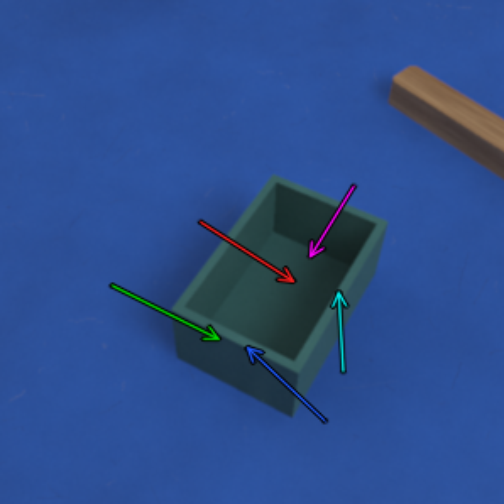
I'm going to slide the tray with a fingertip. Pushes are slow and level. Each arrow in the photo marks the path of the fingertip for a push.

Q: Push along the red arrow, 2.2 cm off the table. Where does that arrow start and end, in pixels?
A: From (200, 222) to (293, 281)

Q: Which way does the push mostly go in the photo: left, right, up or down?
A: right

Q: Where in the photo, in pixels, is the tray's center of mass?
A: (281, 295)

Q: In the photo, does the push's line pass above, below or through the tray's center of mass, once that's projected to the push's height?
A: Above it

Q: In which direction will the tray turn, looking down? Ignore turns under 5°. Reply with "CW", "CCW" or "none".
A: CW
